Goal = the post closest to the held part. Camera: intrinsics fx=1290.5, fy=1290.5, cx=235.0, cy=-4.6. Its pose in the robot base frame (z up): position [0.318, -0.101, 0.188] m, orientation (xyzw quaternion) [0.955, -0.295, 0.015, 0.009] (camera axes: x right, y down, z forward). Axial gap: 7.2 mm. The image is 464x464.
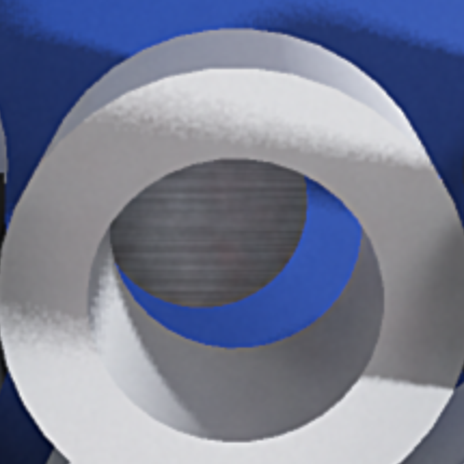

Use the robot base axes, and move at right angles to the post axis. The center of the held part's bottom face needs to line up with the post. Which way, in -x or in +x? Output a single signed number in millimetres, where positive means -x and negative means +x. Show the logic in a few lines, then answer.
Move right ≈ -3.1 mm, along [0.83, -0.56, 0.00]
Move down in the image ≈ -1.3 mm, along [-0.56, -0.83, 0.00]
x: -3.1 × 0.83 + -1.3 × -0.56 = -1.8 mm
Answer: 1.8

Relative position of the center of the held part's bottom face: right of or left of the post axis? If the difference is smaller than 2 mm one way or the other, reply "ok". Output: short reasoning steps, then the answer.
Leading end at [235, 228], post at [202, 202]
Gap along the axis ≈ 7.2 mm
Pushed straight on, it lands at [233, 215]
Its miss has a component of 30.8 px right
Scale that way ≈ 9.89 px/mm
Offset = 30.8 / 9.89 = 3.1 mm
Answer: right

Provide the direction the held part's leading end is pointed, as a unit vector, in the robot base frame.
[0.10, 0.09, -0.99]

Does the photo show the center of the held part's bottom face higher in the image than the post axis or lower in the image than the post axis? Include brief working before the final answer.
Leading end at [235, 228], post at [202, 202]
Gap along the axis ≈ 7.2 mm
Pushed straight on, it lands at [233, 215]
Its miss has a component of 12.6 px down in the image
Scale that way ≈ 9.88 px/mm
Offset = 12.6 / 9.88 = 1.3 mm
Answer: lower

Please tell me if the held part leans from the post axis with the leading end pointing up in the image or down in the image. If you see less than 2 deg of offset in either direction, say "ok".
up

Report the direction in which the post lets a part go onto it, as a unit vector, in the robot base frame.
[0.00, 0.00, -1.00]

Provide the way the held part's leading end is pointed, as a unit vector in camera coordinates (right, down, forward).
[0.00, -0.14, 0.99]
